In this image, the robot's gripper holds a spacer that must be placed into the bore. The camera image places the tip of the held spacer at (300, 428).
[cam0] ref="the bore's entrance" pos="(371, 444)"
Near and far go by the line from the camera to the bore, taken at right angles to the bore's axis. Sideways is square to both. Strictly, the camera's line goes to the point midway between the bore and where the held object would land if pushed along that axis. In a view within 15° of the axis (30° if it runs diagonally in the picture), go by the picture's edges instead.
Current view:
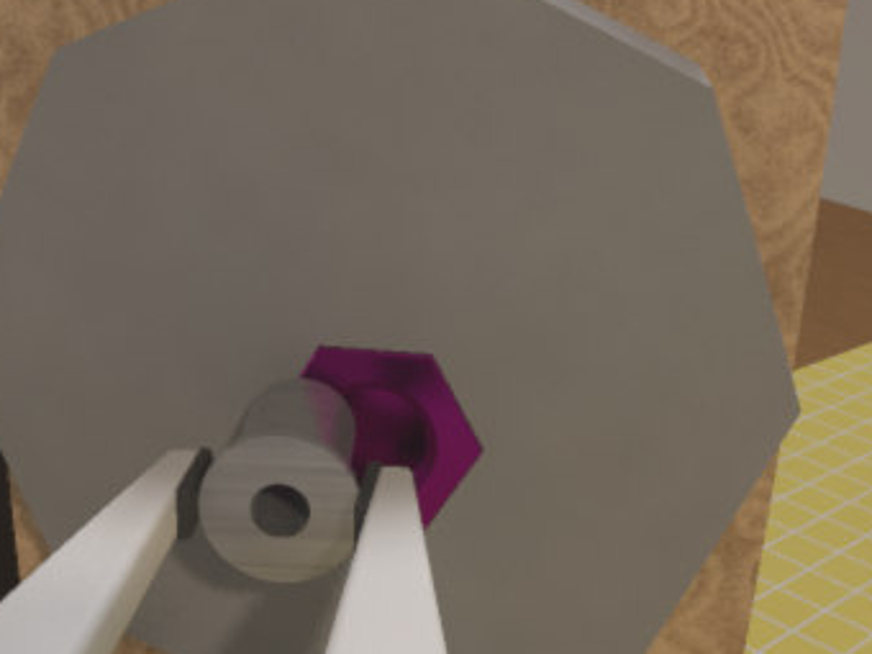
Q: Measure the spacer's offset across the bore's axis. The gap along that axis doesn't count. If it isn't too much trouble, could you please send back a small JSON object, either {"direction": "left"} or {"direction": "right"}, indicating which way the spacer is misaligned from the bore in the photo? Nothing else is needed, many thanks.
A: {"direction": "left"}

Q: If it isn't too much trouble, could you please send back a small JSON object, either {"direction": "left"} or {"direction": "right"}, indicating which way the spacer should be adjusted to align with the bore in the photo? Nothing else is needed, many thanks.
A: {"direction": "right"}

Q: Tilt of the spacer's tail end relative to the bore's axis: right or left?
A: right

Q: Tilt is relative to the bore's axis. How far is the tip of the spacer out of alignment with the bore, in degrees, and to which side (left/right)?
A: 5 degrees, left

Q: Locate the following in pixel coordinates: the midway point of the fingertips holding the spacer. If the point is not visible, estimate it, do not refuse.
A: (290, 477)

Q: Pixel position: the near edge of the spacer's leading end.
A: (319, 382)

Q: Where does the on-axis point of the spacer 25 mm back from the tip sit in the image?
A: (282, 499)

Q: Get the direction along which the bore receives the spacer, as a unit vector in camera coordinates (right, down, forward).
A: [0.00, -0.45, 0.89]

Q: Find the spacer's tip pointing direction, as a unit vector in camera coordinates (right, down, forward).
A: [-0.07, -0.48, 0.88]

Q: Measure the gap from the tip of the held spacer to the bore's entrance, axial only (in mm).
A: 2 mm

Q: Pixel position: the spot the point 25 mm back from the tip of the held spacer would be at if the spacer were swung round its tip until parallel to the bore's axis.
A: (270, 495)

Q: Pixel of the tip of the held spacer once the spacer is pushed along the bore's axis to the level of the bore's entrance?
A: (303, 423)
